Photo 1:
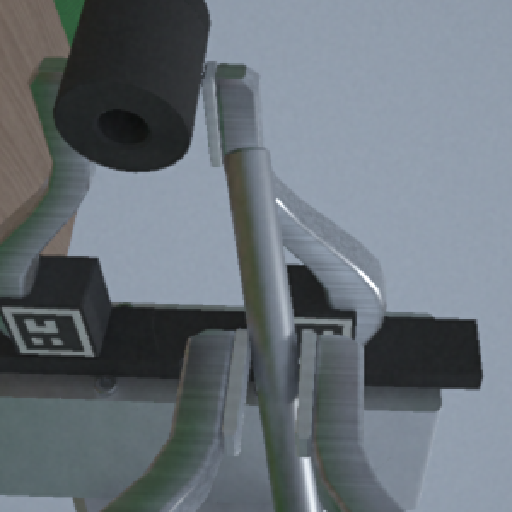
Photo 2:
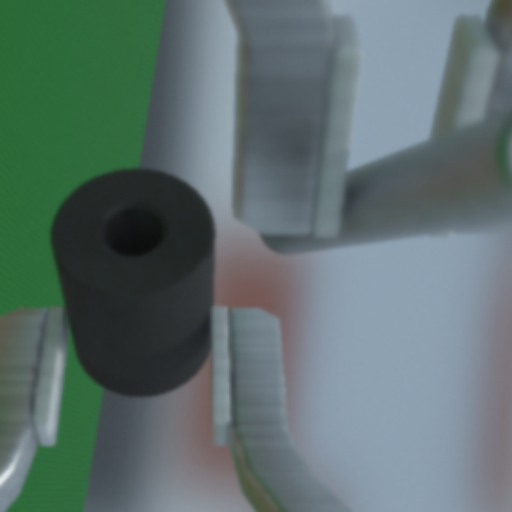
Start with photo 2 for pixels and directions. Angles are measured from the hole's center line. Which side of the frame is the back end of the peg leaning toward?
Right

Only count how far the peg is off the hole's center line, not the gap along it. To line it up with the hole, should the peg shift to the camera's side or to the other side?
the other side

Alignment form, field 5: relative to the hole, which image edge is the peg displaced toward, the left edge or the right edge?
Right edge

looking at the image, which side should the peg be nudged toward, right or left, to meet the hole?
left

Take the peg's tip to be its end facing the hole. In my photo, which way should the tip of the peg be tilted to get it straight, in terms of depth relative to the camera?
Toward the camera
